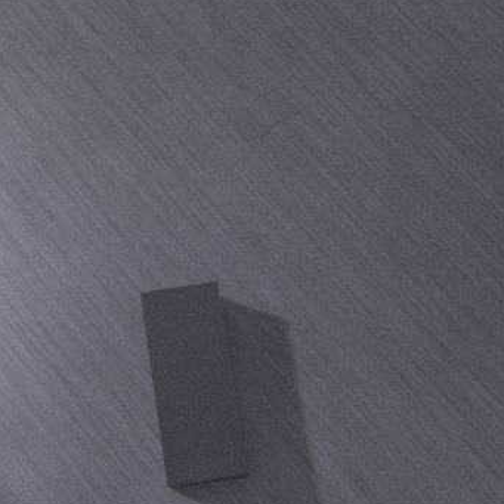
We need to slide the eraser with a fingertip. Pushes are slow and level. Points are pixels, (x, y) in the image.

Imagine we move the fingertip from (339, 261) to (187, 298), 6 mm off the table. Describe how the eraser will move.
It slides, and turns counterclockwise by about 25° (seen from above).
